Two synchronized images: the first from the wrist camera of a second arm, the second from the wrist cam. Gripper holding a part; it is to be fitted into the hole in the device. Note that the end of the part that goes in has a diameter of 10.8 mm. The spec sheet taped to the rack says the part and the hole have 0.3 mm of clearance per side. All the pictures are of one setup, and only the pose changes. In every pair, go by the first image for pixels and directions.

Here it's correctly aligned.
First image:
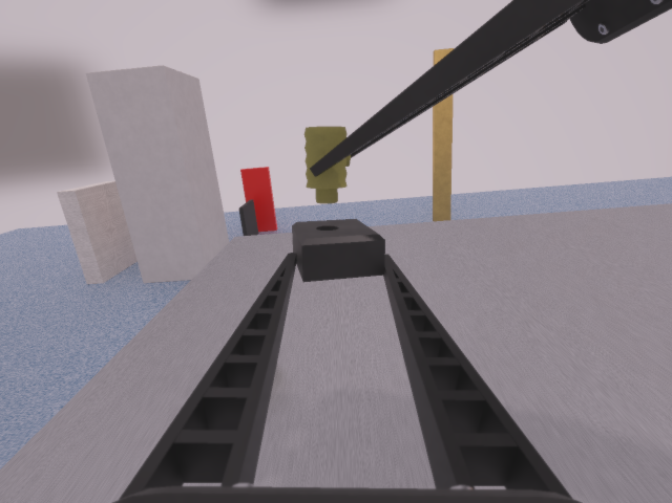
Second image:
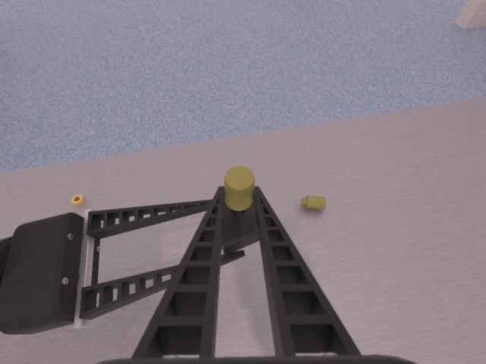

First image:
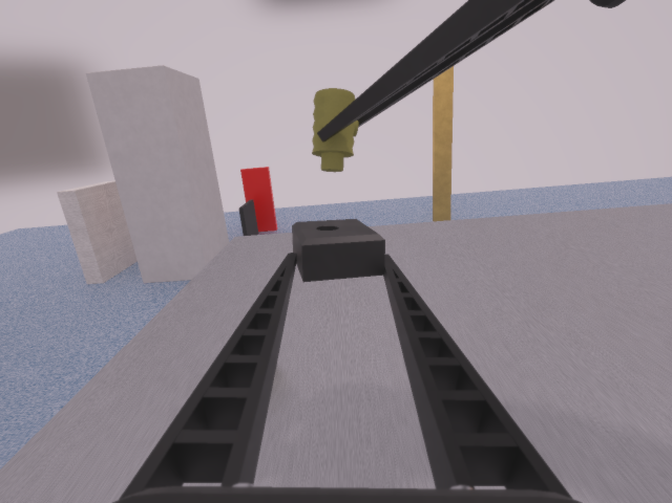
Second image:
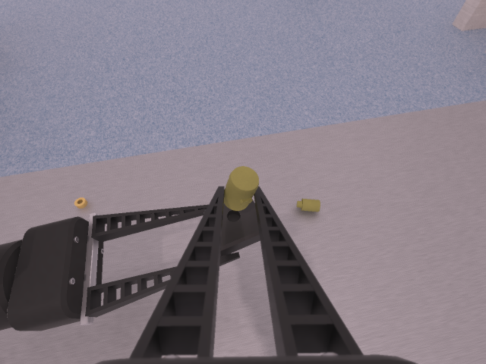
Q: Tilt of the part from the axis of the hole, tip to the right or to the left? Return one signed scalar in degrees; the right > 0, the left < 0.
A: -3
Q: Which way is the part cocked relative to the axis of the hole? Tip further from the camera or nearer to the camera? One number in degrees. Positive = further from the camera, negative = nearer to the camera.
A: -11
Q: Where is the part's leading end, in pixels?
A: (332, 170)

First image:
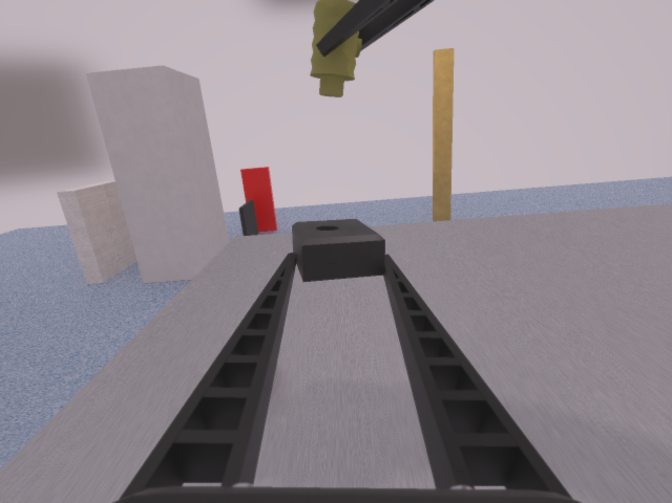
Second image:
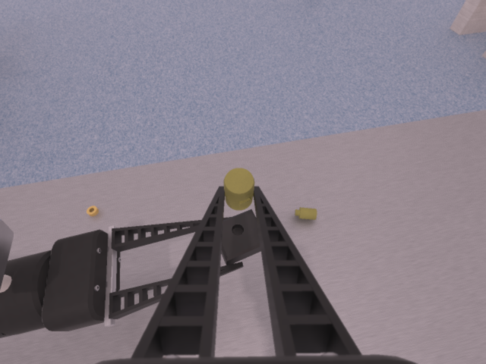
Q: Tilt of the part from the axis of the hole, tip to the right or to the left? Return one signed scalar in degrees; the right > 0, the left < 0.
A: -6
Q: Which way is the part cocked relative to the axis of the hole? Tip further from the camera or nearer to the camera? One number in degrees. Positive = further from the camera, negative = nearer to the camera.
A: +2
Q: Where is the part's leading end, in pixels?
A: (331, 95)

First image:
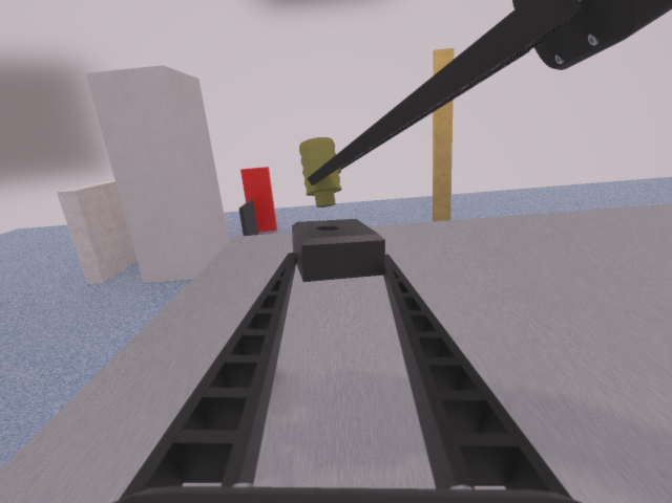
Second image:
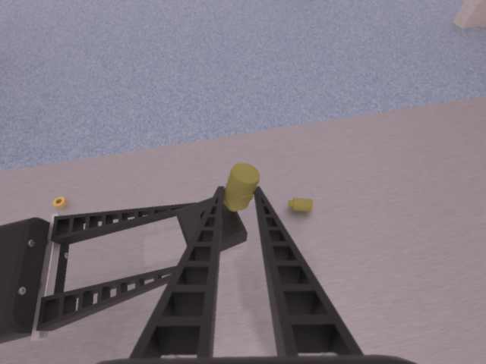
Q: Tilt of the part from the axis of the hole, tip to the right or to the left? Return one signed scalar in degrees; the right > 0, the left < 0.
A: +8
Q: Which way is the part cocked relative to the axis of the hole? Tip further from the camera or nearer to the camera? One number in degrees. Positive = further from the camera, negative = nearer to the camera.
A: -16
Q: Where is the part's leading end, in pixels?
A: (326, 205)

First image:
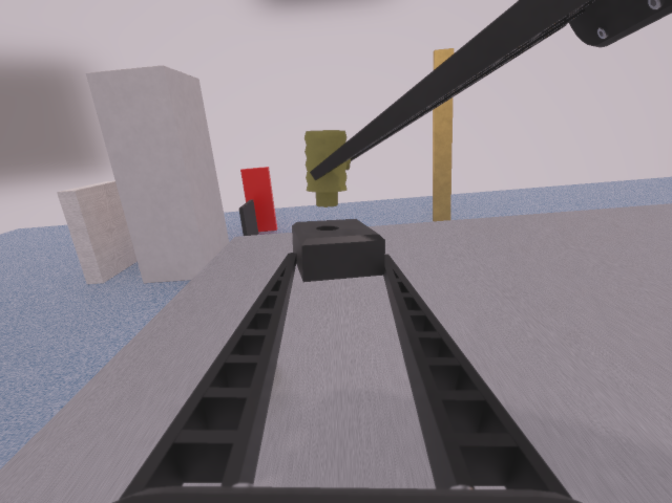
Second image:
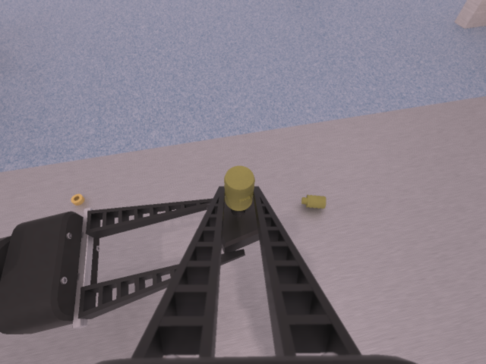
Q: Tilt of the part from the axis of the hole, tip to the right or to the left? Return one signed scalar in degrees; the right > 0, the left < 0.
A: 0
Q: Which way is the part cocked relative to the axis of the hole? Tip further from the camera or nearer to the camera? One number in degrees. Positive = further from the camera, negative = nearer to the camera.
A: 0
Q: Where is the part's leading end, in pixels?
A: (327, 205)

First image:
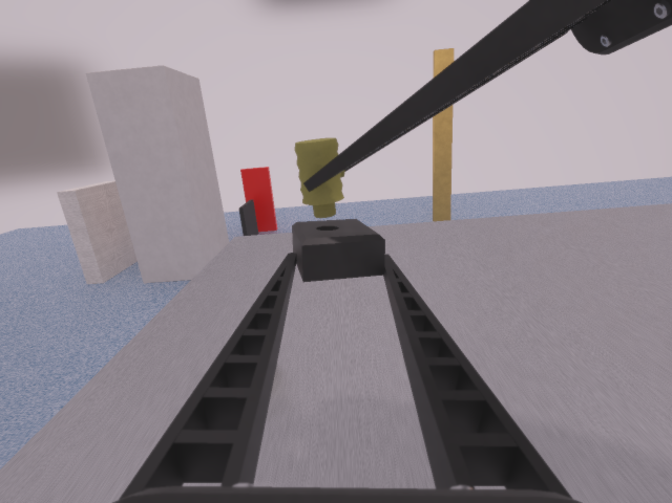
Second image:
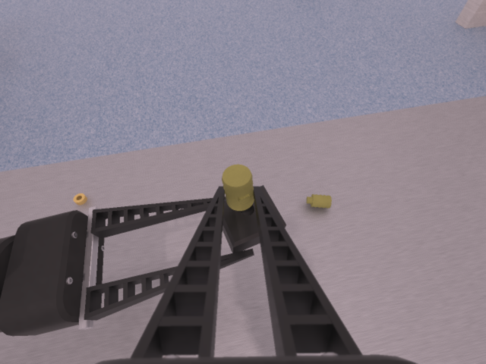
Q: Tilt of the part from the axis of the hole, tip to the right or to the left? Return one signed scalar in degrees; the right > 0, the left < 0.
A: +6
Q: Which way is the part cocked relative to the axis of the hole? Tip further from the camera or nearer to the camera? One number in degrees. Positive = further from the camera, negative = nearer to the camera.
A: +5
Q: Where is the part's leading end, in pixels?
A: (325, 215)
